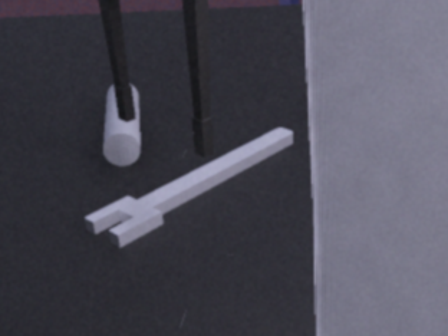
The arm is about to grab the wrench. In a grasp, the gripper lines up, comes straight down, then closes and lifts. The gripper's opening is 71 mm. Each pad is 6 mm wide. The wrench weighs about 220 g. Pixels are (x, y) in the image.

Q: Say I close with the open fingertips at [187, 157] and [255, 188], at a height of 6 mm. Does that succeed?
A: Yes.
